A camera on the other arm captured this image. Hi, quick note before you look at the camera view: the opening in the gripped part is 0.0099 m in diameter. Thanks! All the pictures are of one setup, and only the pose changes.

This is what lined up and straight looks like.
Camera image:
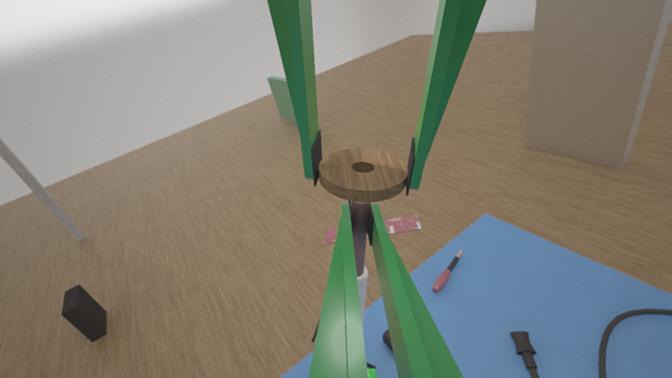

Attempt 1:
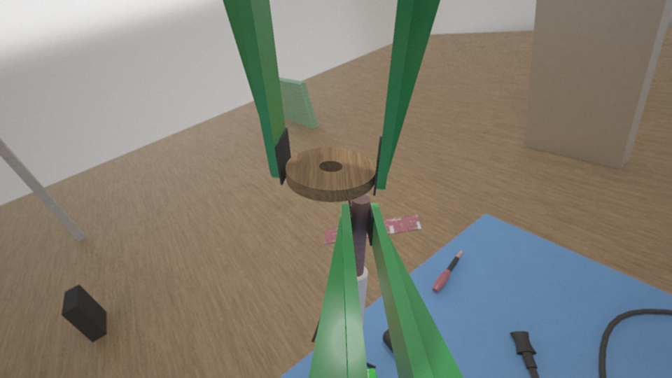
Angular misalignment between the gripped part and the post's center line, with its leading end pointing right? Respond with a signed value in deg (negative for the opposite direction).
-1
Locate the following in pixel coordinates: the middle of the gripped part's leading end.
(330, 177)
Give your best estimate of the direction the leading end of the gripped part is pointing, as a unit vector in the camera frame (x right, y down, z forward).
[-0.03, 0.85, 0.53]

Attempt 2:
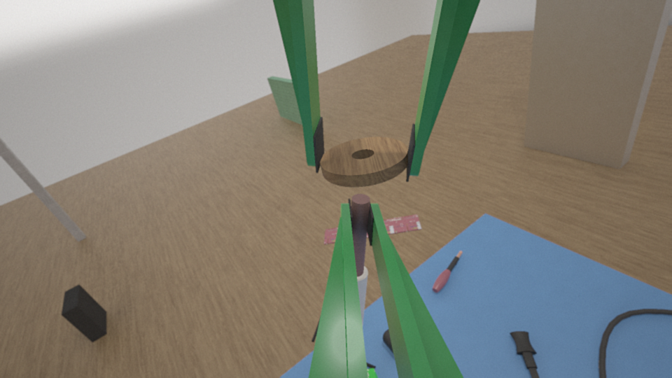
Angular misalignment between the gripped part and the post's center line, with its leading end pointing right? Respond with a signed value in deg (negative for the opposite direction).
12
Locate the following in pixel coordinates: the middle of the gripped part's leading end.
(364, 165)
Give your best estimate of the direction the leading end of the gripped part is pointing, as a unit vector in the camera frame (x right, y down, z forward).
[0.18, 0.86, 0.49]

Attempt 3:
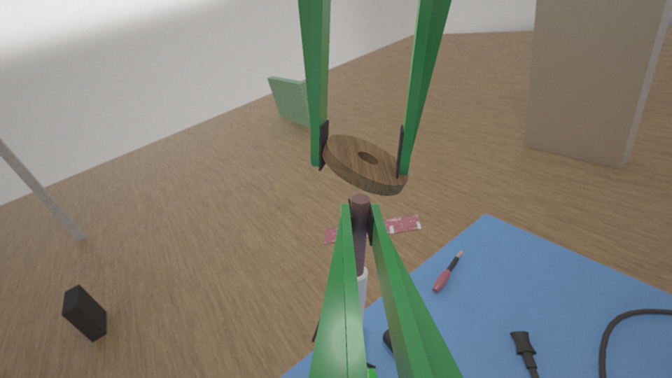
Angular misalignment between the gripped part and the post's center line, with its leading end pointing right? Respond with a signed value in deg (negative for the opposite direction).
-22
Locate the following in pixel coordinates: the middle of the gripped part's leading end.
(362, 168)
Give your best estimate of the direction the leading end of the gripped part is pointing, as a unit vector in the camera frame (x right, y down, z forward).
[-0.39, 0.79, 0.48]

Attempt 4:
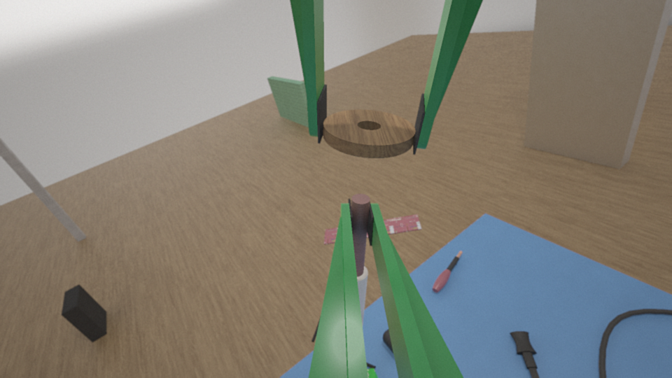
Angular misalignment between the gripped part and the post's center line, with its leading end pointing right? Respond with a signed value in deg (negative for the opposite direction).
-2
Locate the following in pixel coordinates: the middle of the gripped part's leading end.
(367, 137)
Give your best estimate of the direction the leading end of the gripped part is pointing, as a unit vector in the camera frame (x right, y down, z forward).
[-0.05, 0.84, 0.55]

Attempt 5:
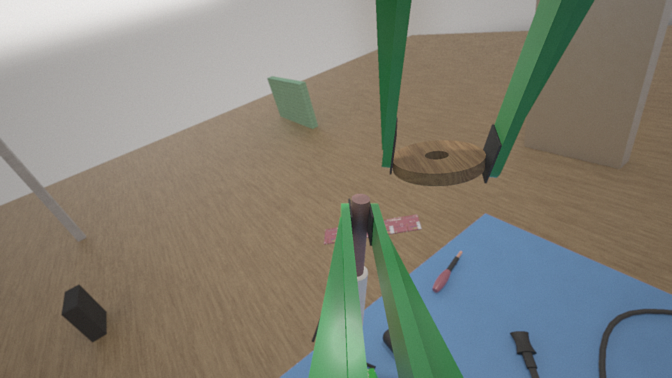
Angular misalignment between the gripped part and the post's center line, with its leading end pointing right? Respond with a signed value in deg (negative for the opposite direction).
10
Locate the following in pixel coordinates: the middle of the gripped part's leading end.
(436, 167)
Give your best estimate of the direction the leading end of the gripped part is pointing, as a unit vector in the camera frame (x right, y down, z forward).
[0.15, 0.89, 0.43]

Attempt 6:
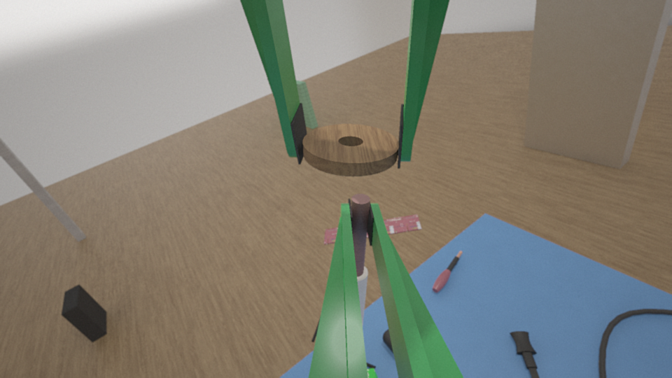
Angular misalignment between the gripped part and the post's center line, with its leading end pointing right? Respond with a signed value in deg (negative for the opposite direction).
0
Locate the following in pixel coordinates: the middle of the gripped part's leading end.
(350, 153)
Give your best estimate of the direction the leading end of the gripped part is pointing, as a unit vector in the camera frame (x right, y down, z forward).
[-0.02, 0.85, 0.53]

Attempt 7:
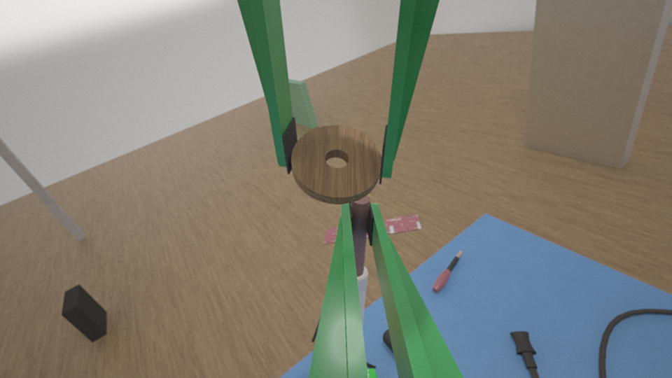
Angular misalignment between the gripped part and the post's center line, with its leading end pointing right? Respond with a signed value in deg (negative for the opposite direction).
-5
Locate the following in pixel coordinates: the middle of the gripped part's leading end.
(336, 166)
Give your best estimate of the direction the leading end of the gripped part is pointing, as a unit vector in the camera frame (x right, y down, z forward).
[-0.07, 0.54, 0.84]
